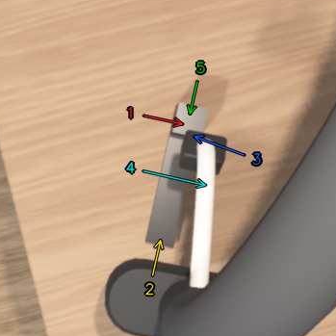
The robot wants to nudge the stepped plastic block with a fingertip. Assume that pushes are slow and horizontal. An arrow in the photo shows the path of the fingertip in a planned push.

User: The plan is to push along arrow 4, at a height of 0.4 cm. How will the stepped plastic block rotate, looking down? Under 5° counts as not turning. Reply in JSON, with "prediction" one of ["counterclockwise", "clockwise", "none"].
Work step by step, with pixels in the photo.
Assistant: The push goes from (143, 171) to (205, 185).
In the photo, it goes mostly right.
The center of mass is at (179, 156).
The push's line passes below the center of mass.
Pushing right, below the center of mass, turns it counterclockwise.
Answer: {"prediction": "counterclockwise"}
